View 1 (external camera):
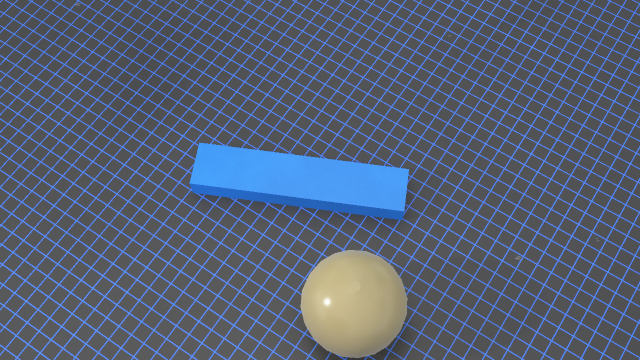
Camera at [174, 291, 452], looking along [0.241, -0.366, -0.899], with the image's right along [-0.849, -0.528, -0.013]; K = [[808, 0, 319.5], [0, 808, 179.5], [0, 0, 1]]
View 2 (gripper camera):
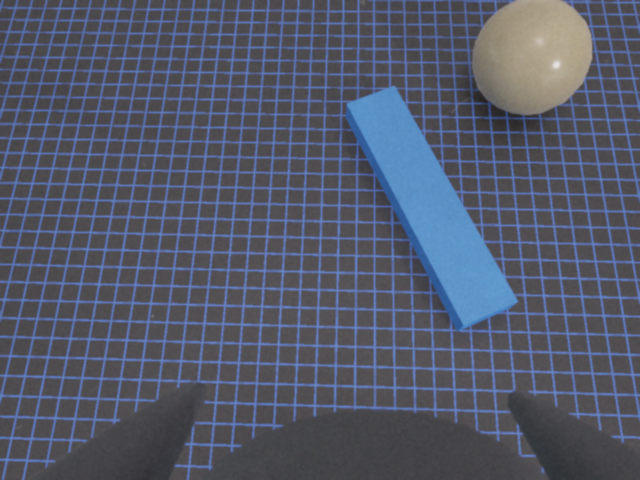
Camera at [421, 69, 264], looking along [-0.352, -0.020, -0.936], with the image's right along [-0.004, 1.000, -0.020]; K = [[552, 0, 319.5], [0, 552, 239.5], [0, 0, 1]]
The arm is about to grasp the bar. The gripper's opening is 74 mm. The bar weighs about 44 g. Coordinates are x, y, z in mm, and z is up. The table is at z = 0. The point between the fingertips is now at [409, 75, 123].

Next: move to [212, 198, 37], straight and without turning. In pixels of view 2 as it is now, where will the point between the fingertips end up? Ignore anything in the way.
[582, 12]

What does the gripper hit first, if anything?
The ball

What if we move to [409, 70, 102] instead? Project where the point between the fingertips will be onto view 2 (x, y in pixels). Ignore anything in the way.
[336, 402]

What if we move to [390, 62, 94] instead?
[307, 341]
